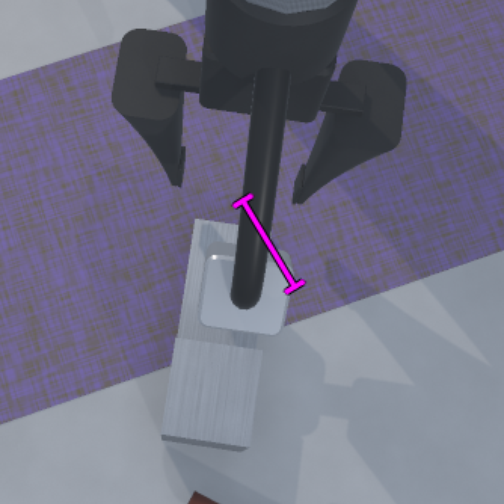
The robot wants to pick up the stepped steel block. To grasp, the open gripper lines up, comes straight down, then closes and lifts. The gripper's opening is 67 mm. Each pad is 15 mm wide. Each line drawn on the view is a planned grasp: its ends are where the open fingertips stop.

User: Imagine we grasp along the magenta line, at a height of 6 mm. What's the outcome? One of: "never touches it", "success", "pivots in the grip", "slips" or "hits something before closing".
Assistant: slips
